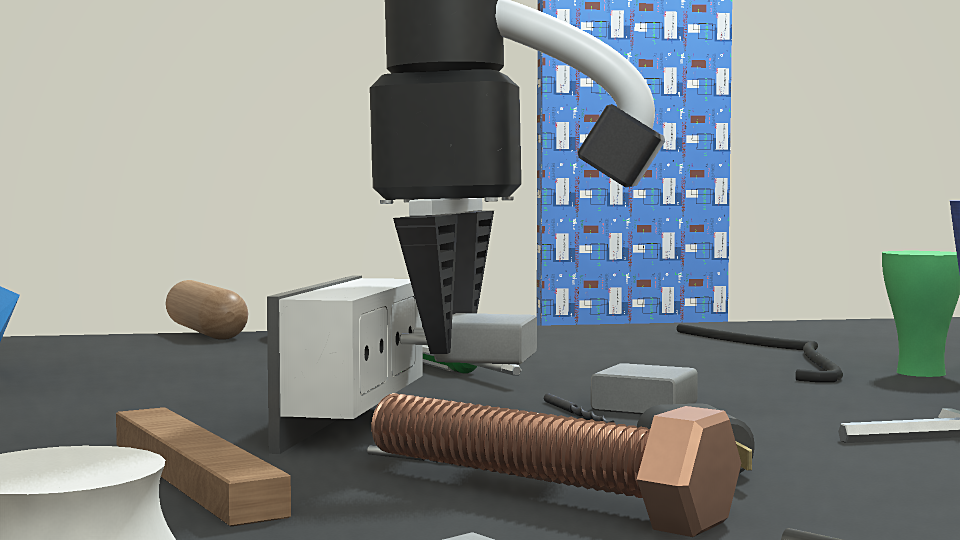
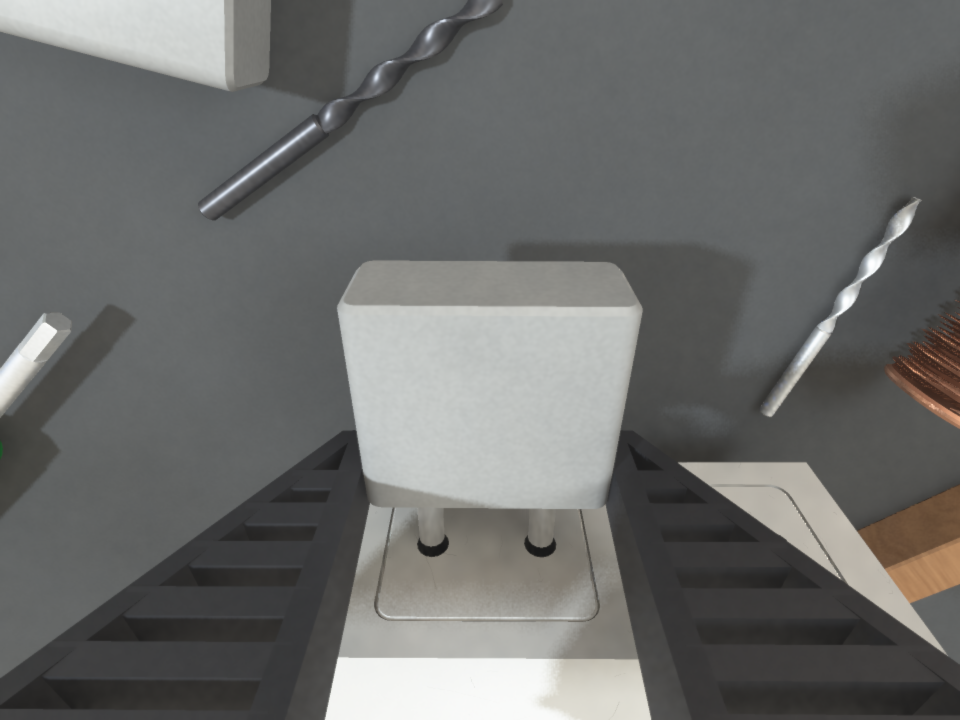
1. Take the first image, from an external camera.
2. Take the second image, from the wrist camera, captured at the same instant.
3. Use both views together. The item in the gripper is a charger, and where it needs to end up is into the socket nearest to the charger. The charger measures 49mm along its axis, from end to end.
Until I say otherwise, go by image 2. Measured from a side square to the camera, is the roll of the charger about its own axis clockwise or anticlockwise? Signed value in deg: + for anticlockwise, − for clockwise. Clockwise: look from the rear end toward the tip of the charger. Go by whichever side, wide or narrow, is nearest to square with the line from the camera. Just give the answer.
0.6
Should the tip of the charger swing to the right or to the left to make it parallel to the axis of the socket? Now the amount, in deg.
0.6° right
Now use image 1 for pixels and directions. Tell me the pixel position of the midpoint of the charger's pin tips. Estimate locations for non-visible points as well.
x=407, y=335
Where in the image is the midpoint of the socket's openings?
x=403, y=335
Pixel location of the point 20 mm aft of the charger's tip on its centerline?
x=456, y=337
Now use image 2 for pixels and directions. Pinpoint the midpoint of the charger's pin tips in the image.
x=486, y=538
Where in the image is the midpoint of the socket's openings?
x=486, y=543
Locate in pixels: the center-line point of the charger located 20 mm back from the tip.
x=487, y=453
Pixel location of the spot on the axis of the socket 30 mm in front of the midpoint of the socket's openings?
x=486, y=409
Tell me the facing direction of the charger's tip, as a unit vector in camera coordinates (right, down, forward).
[0.00, 0.84, 0.53]
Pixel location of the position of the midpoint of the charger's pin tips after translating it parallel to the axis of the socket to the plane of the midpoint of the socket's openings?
x=486, y=543
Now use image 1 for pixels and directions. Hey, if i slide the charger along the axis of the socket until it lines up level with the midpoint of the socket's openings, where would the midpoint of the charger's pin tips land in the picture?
x=403, y=335
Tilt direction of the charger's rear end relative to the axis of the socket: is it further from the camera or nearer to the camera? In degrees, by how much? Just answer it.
0.6° nearer
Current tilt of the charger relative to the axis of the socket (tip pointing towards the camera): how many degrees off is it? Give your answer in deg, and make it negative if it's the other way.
-0.6
